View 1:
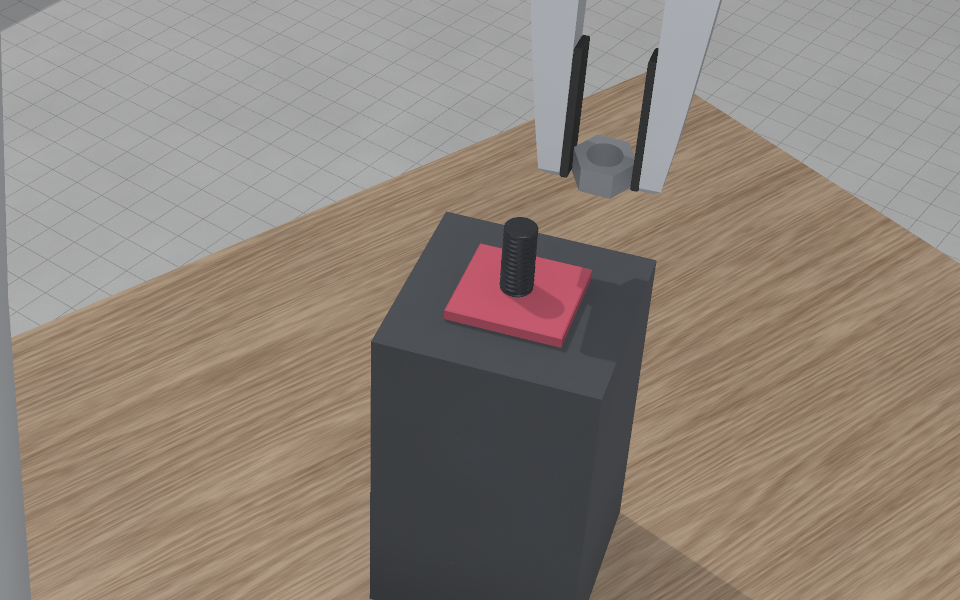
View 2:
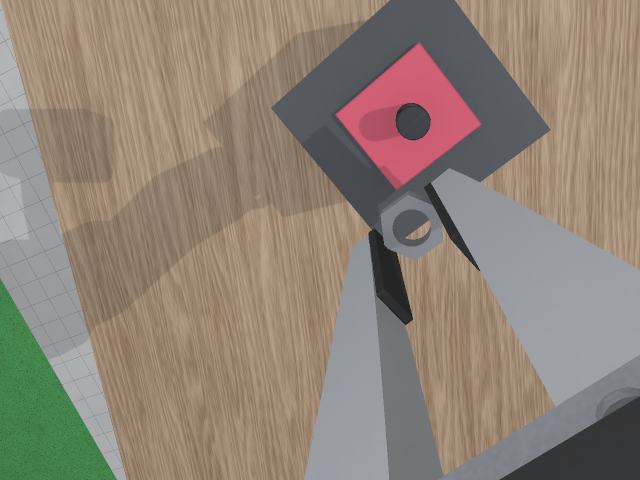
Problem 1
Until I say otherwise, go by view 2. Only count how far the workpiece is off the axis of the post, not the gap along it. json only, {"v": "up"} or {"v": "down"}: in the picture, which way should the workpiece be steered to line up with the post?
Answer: {"v": "up"}

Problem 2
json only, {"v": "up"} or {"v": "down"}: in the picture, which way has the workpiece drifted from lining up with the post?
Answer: {"v": "down"}

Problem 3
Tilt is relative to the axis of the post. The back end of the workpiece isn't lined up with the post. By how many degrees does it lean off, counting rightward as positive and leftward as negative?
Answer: -4°

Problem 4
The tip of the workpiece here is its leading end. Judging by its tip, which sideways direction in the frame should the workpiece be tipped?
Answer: Left

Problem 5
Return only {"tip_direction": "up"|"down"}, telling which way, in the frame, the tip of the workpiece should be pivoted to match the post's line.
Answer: {"tip_direction": "up"}

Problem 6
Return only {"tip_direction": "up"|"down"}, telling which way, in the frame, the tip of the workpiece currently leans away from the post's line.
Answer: {"tip_direction": "down"}

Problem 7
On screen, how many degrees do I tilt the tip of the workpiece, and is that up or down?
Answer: 3°, up
